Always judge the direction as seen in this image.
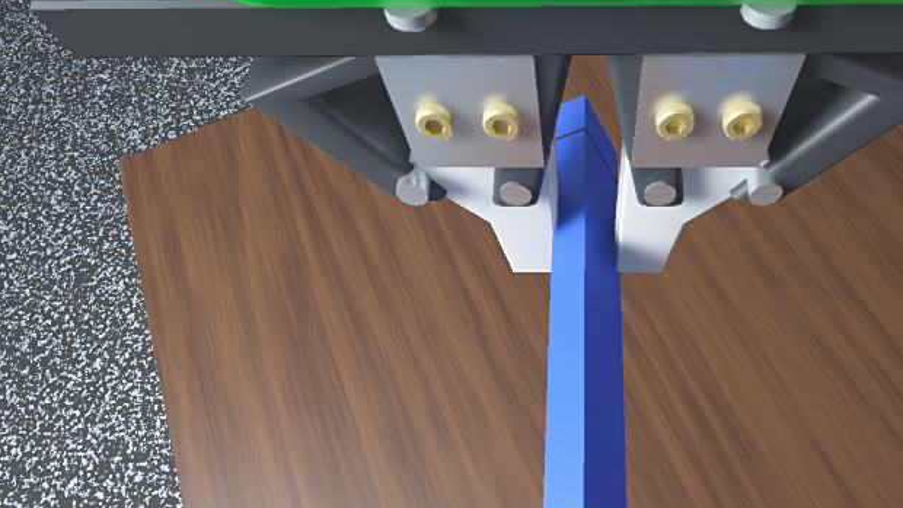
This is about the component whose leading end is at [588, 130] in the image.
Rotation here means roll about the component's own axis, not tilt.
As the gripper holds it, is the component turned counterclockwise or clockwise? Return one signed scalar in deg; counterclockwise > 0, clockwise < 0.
24.9
